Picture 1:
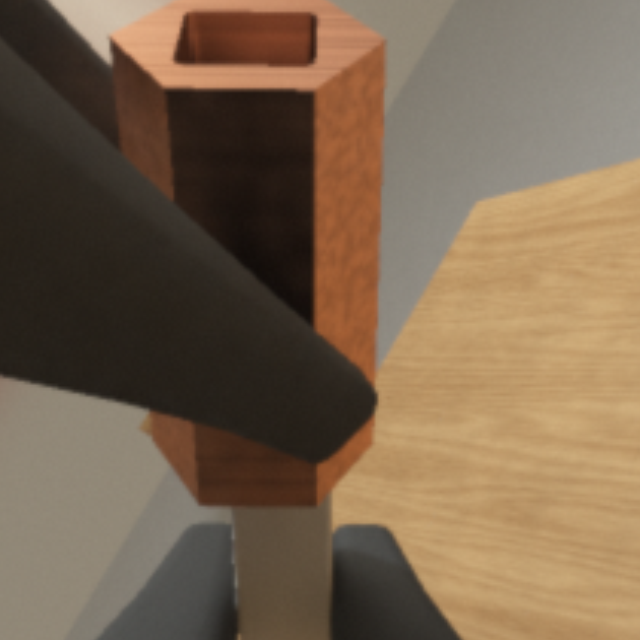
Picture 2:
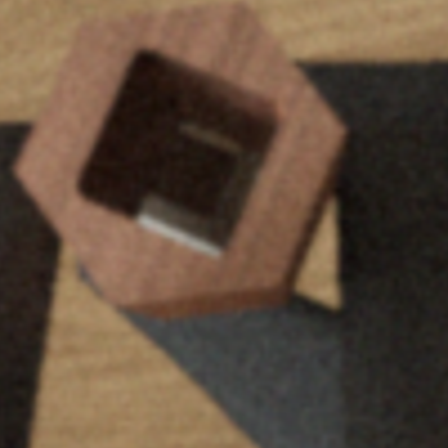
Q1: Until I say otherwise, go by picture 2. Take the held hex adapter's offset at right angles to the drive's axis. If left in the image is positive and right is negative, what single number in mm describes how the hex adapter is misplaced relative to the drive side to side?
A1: -1.1 mm
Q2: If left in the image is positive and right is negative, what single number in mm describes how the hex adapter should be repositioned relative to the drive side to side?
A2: +1.1 mm
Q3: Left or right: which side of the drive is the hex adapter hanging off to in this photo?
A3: right
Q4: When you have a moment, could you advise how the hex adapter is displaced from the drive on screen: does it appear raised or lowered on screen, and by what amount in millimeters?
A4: Lowered, 1.6 mm
